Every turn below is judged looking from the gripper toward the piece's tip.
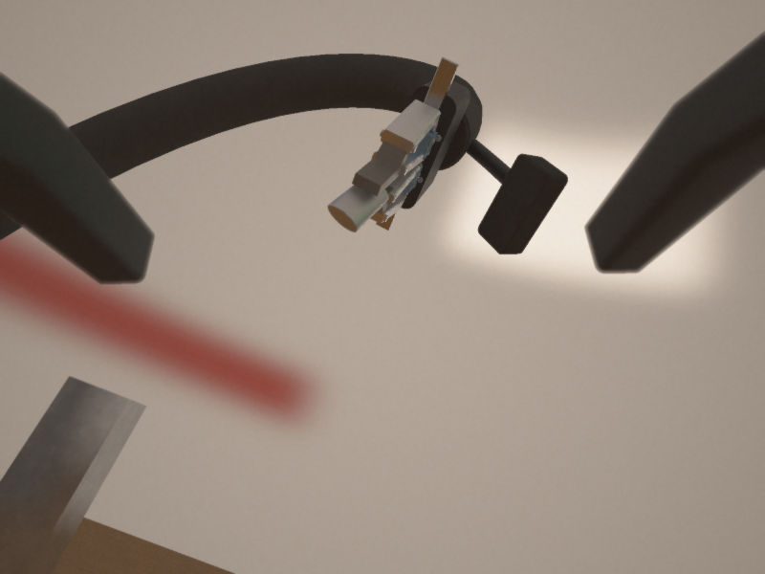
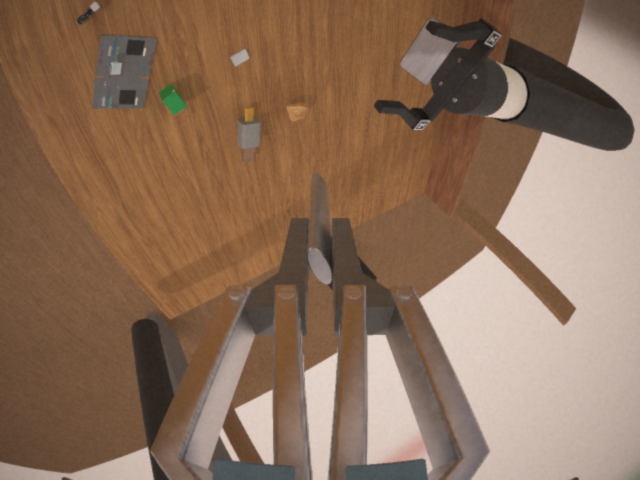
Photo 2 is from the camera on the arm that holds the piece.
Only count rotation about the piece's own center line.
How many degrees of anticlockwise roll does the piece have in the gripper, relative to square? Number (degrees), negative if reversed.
18
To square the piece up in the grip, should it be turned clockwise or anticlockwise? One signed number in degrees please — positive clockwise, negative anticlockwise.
18
